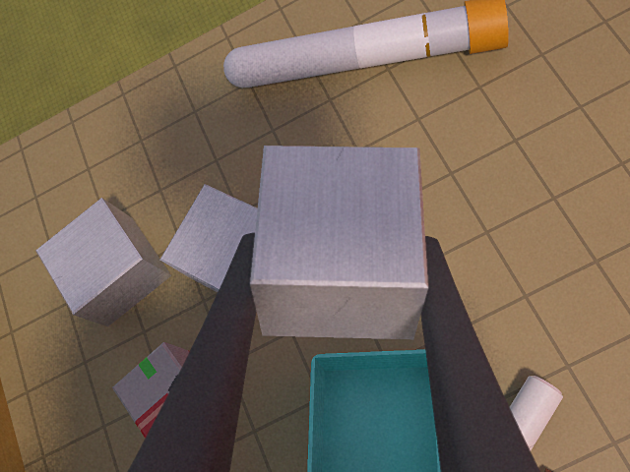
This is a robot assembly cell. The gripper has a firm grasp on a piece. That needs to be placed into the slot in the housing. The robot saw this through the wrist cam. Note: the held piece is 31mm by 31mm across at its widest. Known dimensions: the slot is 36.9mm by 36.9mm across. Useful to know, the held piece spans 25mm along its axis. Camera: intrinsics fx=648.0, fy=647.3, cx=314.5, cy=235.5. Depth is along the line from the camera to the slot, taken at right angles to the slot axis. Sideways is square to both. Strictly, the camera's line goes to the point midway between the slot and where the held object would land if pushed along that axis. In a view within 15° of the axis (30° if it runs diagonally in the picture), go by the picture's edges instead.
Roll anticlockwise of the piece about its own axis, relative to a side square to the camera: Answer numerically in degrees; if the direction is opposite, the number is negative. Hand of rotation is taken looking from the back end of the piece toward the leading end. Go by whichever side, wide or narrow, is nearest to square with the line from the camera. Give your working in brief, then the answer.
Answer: Across its leading end, its midline runs from (271, 270) to (407, 273)
Square to the camera, that would run from (271, 270) to (407, 273)
So it's rolled about 0°
Answer: 0

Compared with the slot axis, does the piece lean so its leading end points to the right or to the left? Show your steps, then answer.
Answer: Leading end at (338, 272)
20 mm back along its center line: (339, 223)
If it were straight, that would be at (318, 228)
The difference has a component of 21.1 px to the right
At about 5.21 px/mm, that's 21.1 / 5.21 = 4.0 mm
Its back end leans asin(4.0 / 20) = 12° that way, so its leading end points to the left
Answer: Left

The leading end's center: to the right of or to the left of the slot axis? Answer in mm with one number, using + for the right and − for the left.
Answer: 9.6

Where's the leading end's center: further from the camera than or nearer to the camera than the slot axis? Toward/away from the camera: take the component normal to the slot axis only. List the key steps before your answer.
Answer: Leading end at (338, 272), slot at (372, 414)
Gap along the axis ≈ 71.1 mm
Pushed straight in, it lands at (383, 367)
Its miss has a component of 35.9 px further from the camera
Scale that way ≈ 3.21 px/mm
Offset = 35.9 / 3.21 = 11.2 mm
Answer: Further

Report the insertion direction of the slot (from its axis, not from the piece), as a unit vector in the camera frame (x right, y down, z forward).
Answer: [0.22, 0.47, 0.85]

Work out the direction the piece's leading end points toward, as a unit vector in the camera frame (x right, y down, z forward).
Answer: [0.02, 0.52, 0.85]

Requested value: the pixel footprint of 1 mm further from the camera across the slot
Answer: 3.3

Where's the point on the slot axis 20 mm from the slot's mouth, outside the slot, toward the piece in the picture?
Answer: (361, 397)

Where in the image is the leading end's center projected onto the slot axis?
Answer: (321, 335)

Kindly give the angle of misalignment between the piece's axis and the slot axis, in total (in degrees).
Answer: 12 degrees
